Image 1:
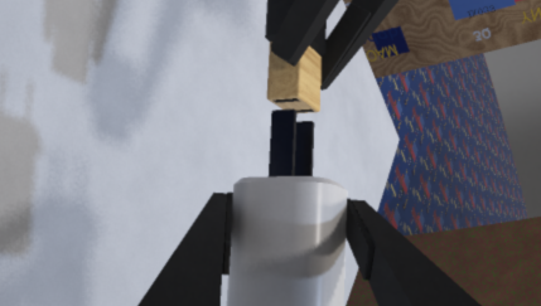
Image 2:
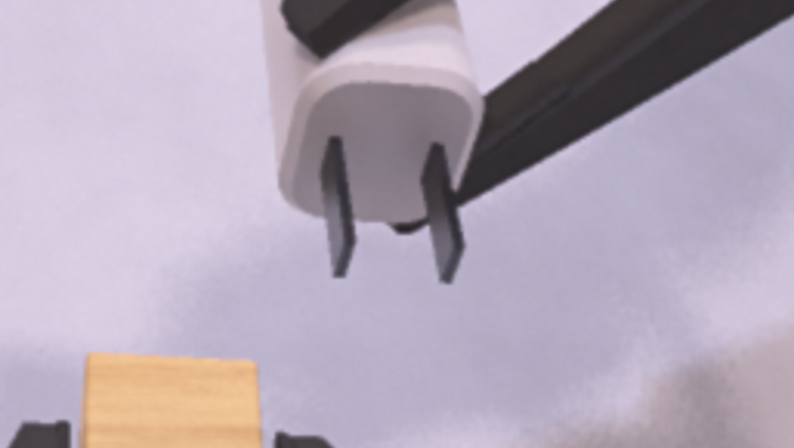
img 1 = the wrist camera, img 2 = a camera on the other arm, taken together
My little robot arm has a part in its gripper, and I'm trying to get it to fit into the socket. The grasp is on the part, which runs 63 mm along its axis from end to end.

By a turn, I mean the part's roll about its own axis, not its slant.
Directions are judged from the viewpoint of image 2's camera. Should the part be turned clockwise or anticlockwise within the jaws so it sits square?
Anticlockwise

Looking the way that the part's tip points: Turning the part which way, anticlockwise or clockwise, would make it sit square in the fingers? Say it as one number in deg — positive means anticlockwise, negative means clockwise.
-29

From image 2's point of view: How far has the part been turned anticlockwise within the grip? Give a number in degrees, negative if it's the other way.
-29
